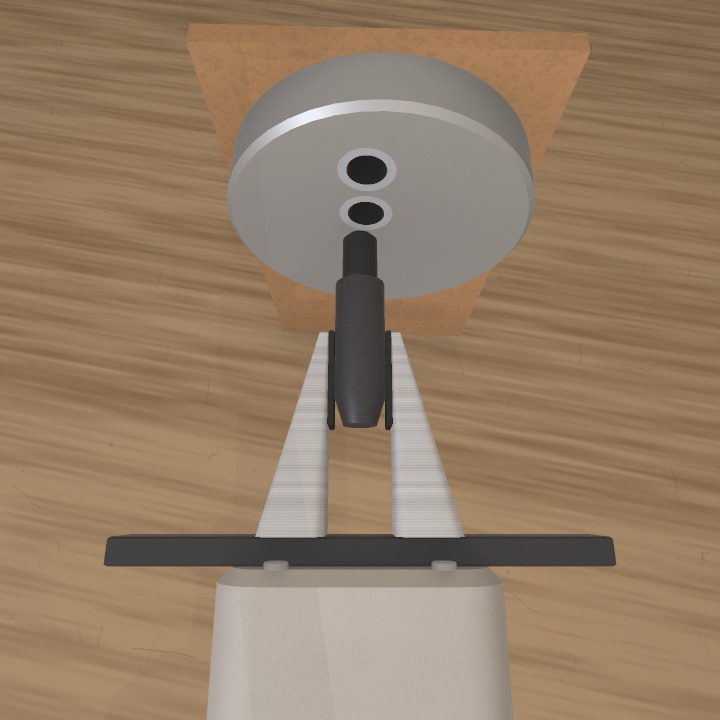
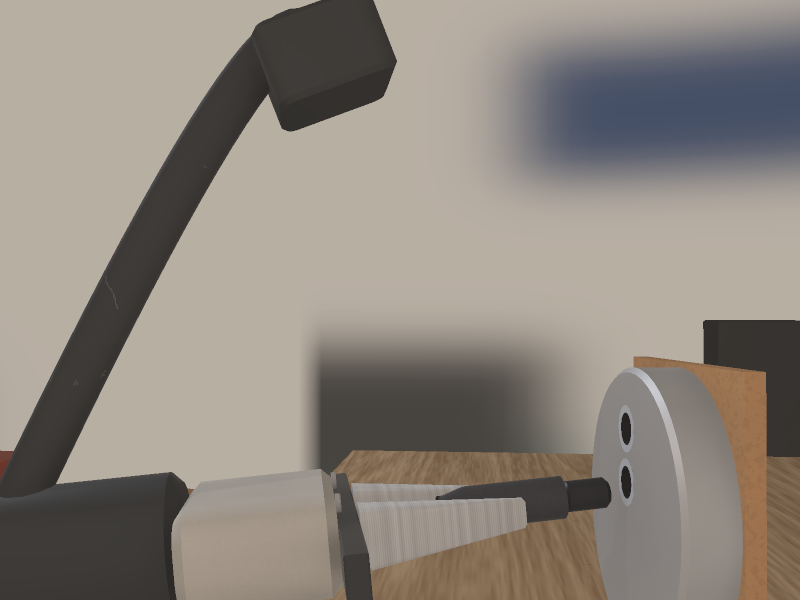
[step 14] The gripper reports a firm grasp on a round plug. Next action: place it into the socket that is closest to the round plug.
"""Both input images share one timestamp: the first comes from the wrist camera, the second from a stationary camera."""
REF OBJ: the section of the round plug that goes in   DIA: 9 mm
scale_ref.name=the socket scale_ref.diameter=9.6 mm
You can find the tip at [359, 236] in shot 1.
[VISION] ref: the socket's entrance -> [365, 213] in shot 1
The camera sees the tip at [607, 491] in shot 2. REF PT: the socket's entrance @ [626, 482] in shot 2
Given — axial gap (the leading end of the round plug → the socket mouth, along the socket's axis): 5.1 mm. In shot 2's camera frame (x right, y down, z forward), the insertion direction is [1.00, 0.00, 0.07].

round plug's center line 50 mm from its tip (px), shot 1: [359, 424]
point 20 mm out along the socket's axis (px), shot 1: [363, 279]
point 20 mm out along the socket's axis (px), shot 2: [559, 482]
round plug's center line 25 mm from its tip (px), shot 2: [525, 501]
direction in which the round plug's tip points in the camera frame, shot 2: [0.99, -0.09, 0.11]
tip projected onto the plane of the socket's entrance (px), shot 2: [624, 491]
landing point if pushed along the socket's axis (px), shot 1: [360, 220]
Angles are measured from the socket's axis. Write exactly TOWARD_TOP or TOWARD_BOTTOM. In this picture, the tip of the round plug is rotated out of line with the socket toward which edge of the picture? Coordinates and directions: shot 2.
TOWARD_TOP
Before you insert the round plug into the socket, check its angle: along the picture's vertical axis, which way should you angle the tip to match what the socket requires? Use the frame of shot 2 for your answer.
Down
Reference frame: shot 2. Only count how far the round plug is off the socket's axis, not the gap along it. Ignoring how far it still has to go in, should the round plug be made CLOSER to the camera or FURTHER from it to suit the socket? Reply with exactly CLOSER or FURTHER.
CLOSER
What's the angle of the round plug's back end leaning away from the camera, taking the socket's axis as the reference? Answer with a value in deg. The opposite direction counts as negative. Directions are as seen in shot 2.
-0.9
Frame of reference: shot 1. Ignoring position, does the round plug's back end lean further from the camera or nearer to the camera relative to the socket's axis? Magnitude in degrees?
further, 5.2°
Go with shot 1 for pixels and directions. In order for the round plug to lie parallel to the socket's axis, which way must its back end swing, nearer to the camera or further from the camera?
nearer
